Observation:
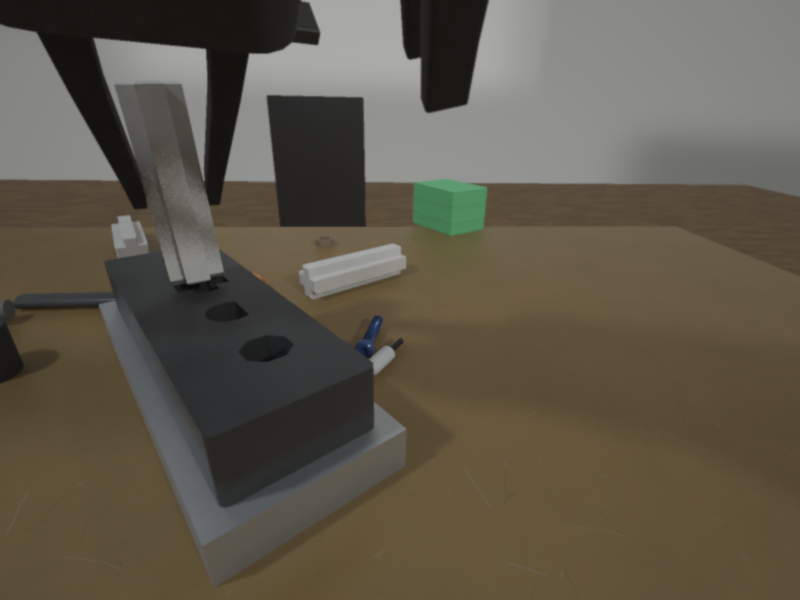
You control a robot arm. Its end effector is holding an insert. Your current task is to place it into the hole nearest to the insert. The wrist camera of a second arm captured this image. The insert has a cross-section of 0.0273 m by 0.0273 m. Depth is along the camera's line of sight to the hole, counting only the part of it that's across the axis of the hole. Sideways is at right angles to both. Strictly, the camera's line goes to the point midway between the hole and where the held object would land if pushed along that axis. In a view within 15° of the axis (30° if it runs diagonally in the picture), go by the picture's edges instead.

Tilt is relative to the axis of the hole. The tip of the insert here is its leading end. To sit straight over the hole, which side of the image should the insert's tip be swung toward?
Left
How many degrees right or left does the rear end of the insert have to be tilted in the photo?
3° right.
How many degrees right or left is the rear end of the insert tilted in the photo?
3° left.
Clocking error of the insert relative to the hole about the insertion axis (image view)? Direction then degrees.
CW 12 deg
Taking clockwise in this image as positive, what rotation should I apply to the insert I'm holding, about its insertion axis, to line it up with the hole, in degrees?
-12°
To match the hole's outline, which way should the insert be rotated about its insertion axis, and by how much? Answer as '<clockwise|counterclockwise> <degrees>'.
counterclockwise 12
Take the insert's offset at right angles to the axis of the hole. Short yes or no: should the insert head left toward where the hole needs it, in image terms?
No
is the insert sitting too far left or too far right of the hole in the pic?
too far left
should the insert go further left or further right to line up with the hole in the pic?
further right
